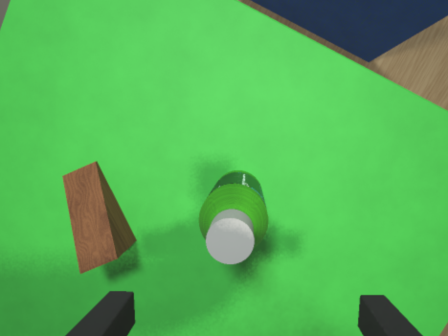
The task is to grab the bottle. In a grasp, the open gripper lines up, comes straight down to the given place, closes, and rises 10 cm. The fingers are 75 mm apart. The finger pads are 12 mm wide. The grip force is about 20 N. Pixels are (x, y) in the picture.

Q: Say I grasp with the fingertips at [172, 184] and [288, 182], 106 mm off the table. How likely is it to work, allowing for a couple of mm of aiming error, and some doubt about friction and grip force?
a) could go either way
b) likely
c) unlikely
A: c
